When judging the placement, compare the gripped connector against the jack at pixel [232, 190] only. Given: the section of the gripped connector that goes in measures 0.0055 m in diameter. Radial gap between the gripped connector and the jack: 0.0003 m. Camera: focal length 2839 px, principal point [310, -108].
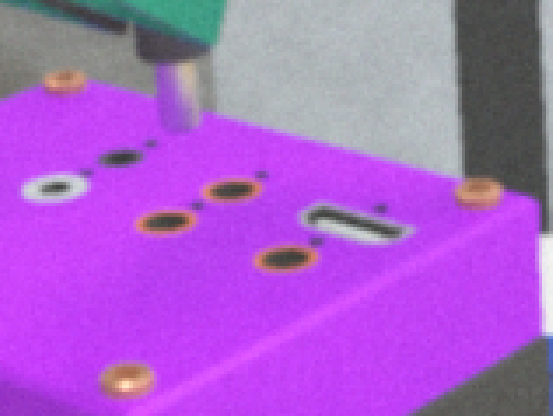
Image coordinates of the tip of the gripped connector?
[181, 129]

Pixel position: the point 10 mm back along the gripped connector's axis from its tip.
[174, 58]

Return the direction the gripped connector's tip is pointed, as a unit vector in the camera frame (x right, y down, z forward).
[0.08, 0.95, 0.29]

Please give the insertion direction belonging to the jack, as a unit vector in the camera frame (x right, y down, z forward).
[0.07, 0.96, 0.28]

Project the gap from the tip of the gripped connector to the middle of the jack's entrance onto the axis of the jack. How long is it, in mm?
9 mm

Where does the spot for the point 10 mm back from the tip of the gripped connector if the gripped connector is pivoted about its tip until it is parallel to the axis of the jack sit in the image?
[175, 58]

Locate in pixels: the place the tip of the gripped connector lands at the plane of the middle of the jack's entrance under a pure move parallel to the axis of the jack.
[187, 194]
